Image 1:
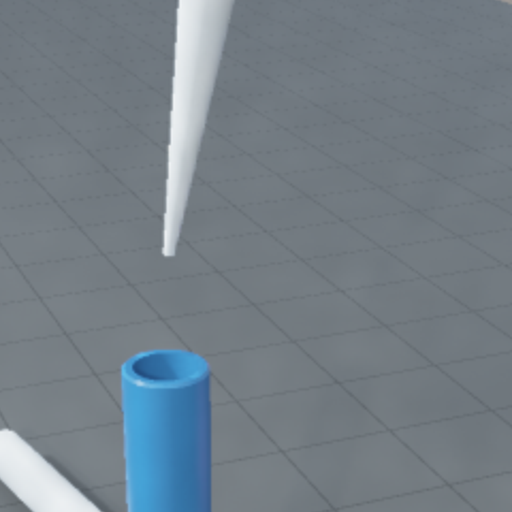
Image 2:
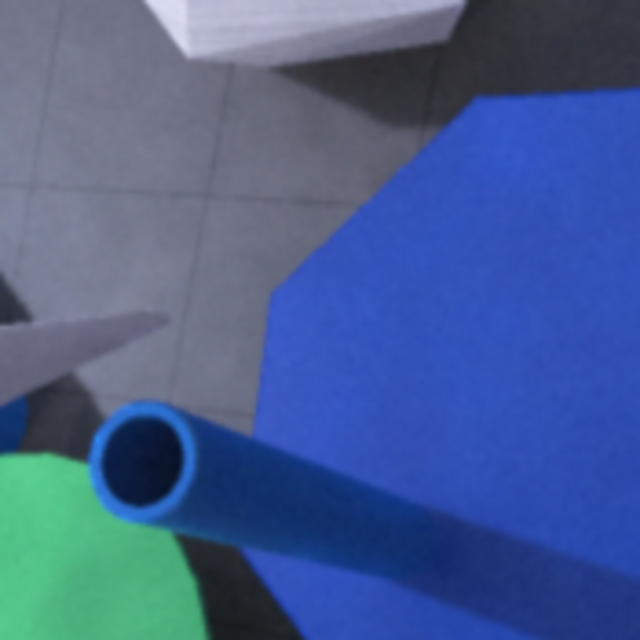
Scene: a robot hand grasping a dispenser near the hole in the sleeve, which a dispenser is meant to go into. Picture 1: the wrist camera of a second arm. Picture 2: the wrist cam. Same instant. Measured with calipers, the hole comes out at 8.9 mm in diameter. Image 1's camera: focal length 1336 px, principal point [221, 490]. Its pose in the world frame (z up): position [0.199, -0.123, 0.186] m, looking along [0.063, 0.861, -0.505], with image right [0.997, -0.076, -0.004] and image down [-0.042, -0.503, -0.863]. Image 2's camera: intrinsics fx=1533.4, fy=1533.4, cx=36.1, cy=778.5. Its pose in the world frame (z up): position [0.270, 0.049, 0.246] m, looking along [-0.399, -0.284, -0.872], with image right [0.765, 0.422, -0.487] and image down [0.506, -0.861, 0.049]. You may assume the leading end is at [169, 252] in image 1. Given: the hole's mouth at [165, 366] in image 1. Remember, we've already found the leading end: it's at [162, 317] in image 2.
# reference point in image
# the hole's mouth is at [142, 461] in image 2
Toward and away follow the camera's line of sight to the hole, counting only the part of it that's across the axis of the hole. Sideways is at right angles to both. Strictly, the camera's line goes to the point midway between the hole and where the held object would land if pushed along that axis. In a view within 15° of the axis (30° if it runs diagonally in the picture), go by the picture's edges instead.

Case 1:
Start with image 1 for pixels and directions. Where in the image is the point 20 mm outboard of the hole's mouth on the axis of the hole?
[161, 220]
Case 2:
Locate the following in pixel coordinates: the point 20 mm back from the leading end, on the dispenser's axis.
[188, 124]
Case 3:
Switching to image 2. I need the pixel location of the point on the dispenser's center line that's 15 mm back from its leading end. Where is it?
[84, 340]
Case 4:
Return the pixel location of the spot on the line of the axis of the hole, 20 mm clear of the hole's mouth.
[41, 430]
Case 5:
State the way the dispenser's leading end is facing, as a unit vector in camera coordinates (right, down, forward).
[0.48, -0.36, 0.80]
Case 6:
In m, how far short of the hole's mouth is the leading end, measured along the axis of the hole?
0.0111 m
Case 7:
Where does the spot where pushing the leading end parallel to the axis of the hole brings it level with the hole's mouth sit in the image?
[212, 342]
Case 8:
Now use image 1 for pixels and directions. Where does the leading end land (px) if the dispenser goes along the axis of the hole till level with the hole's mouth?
[170, 328]
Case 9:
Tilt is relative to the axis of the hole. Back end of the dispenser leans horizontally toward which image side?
Right
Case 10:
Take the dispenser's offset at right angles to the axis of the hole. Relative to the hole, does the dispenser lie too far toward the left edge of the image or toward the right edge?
It lies too far toward the right edge.
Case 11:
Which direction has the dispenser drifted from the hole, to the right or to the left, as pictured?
It has drifted to the right.
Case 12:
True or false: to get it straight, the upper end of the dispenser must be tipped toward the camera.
False
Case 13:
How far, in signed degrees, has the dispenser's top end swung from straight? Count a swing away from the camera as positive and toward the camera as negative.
-17°
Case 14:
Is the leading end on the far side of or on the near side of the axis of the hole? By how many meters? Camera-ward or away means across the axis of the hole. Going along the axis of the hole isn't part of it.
0.0127 m to the far side
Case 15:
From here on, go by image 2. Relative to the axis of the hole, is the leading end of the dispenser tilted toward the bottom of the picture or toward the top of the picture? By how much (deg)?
17 degrees up
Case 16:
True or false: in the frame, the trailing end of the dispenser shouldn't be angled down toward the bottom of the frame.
True
